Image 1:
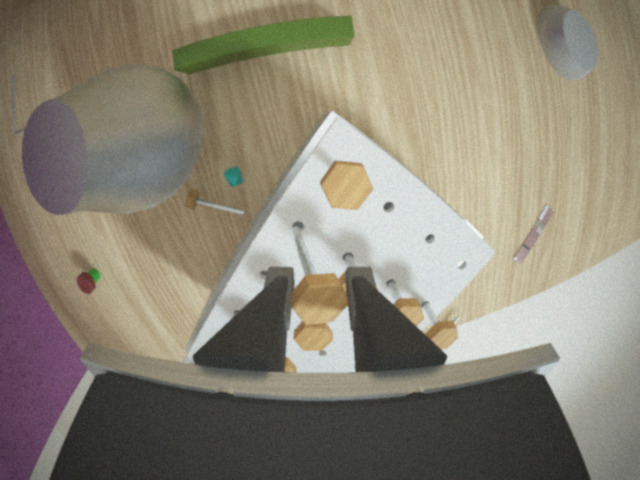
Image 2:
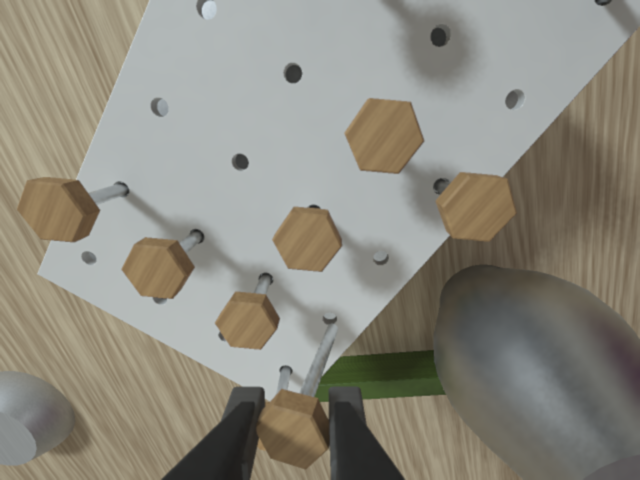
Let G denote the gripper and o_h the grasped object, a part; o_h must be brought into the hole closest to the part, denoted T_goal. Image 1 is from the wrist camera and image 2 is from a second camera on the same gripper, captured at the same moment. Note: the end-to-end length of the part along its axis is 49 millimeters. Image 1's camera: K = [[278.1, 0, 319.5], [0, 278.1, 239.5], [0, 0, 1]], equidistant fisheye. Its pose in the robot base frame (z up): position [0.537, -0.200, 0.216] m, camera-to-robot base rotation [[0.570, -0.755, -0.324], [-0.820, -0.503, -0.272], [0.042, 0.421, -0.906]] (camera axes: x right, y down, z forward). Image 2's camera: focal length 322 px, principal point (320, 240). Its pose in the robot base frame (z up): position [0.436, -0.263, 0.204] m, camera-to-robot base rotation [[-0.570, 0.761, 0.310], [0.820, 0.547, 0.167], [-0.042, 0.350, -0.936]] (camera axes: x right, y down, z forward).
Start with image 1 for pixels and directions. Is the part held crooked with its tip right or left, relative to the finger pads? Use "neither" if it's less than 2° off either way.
Left

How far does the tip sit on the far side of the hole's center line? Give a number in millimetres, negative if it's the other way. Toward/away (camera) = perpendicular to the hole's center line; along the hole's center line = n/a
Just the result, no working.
0

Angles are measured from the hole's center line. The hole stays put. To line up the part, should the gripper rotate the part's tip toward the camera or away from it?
Rotate the tip 4° away from the camera.

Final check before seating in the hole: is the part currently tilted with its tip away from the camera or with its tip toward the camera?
It is tilted with its tip 4° toward the camera.

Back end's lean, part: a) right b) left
a

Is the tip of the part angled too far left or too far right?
Too far left
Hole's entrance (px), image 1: (298, 226)
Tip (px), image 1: (295, 230)
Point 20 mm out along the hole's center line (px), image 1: (296, 246)
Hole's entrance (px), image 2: (329, 318)
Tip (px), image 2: (332, 328)
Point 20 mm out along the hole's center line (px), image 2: (328, 354)
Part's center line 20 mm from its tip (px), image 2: (319, 361)
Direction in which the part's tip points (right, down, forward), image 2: [0.24, -0.26, 0.94]
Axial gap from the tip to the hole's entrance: 5 mm
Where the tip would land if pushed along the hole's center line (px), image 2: (332, 320)
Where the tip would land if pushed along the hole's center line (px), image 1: (295, 225)
